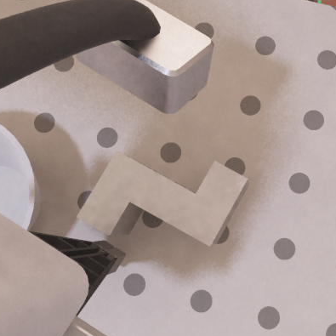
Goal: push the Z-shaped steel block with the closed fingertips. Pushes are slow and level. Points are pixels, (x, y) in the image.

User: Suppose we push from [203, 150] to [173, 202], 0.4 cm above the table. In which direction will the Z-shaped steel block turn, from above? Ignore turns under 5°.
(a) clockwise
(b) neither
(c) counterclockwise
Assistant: b
